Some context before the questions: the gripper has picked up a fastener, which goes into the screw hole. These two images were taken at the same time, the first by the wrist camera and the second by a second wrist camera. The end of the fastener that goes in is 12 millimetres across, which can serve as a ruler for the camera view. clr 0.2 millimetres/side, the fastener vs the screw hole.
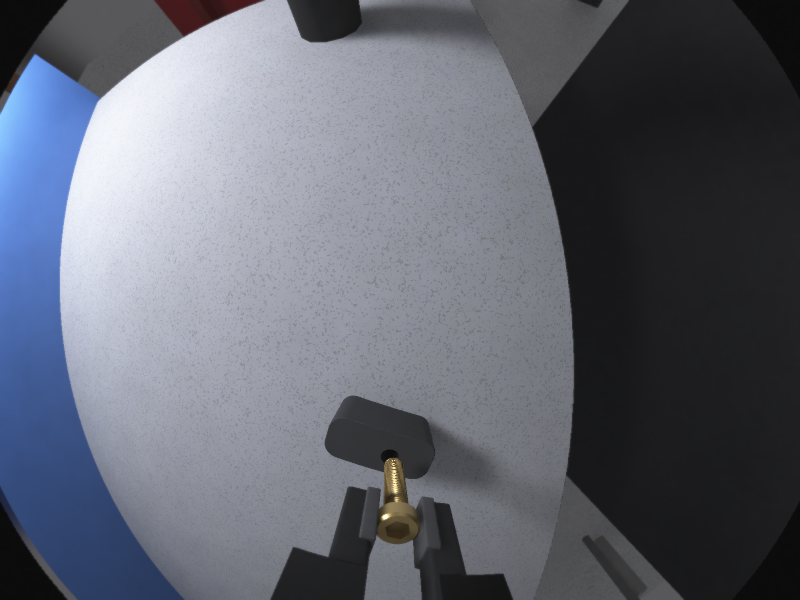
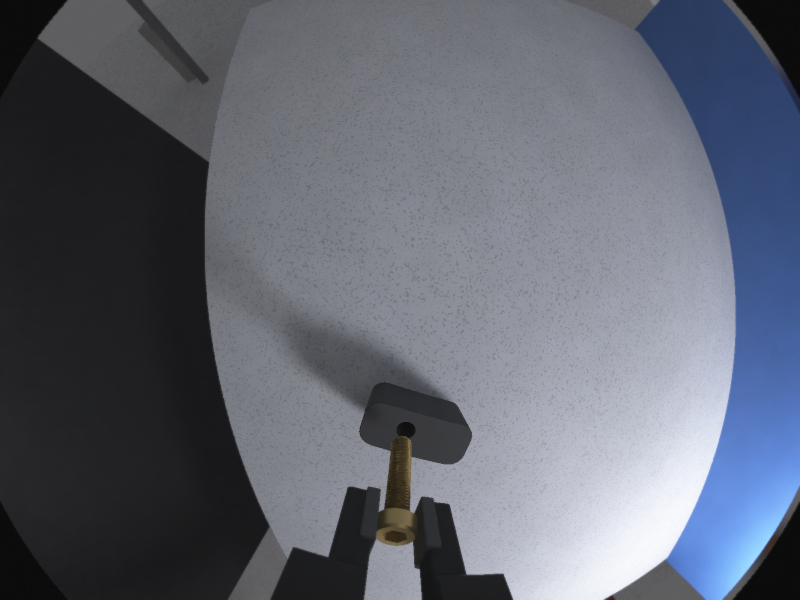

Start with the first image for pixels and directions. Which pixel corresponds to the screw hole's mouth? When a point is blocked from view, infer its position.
(389, 457)
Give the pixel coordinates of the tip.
(393, 465)
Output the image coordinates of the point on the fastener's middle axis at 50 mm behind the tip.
(396, 508)
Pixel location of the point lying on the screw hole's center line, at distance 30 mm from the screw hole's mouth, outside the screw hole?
(388, 483)
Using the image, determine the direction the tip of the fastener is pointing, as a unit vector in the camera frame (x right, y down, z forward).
[-0.04, 0.16, 0.99]
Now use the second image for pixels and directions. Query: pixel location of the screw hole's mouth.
(405, 430)
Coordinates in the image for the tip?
(401, 443)
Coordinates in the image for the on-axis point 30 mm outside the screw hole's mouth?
(407, 454)
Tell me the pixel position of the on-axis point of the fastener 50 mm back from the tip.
(397, 506)
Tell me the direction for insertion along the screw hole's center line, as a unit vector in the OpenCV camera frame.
[0.00, 0.00, 1.00]
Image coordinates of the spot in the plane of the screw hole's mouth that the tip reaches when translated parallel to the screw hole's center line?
(401, 433)
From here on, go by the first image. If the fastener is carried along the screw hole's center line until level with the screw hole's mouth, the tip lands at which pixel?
(394, 454)
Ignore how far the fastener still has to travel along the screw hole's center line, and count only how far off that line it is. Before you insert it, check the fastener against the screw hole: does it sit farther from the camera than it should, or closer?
Closer
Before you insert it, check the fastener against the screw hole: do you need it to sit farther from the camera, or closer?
Farther
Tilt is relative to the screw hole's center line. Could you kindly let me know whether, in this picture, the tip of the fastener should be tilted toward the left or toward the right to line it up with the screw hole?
The tip should be tilted toward the right.
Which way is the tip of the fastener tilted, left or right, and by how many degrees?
Left, 2 degrees
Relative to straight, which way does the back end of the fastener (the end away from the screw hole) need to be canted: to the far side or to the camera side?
Far side
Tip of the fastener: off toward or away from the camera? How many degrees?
Away, 9°
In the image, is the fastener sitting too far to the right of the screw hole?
Yes
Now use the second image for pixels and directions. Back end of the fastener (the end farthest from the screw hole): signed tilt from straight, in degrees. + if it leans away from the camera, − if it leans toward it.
9°
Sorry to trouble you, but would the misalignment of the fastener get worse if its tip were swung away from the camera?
No
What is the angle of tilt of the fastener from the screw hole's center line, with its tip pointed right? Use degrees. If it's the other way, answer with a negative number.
+3
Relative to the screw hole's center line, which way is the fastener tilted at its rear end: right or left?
left
